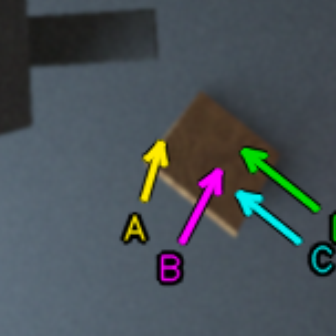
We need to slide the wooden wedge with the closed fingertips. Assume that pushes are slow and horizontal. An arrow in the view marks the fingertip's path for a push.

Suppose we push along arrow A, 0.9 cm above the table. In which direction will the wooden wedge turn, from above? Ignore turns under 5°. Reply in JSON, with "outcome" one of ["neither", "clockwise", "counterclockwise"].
{"outcome": "clockwise"}
